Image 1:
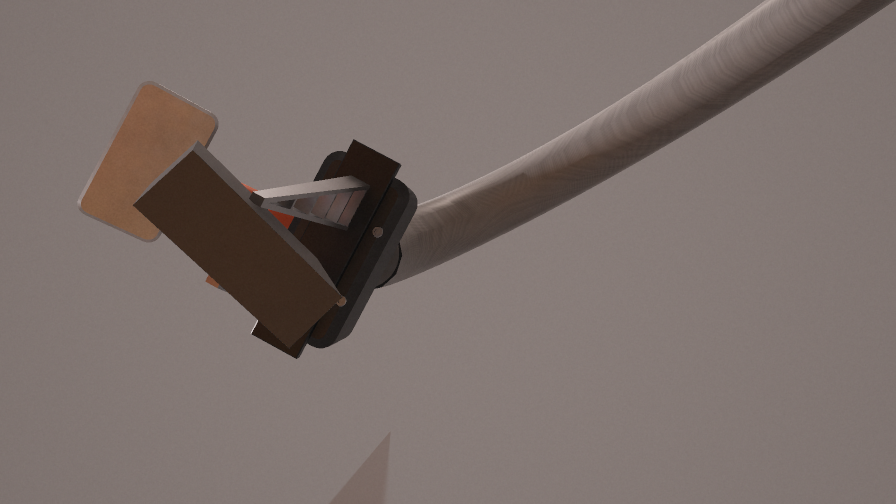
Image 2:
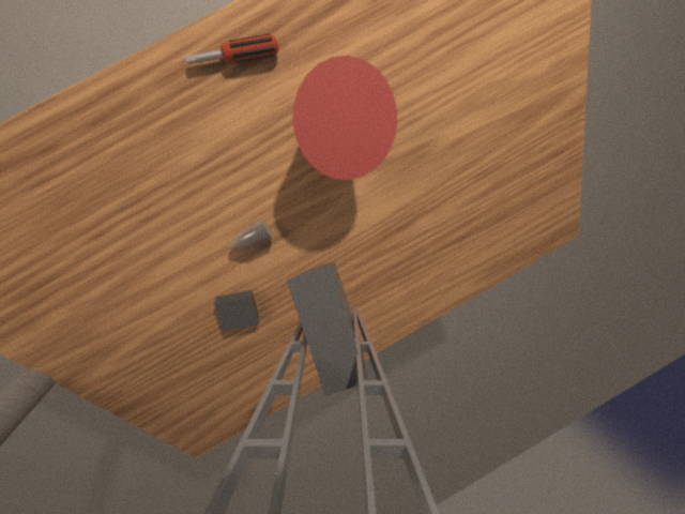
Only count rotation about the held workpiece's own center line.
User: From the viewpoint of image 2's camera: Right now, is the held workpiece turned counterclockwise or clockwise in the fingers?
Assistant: counterclockwise

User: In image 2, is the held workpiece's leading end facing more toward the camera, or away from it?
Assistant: away

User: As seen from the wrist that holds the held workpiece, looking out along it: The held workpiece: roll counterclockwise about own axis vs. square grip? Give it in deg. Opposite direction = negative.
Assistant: 18.6

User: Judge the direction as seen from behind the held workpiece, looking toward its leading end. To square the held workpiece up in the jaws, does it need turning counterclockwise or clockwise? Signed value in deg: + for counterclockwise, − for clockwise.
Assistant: -18.6
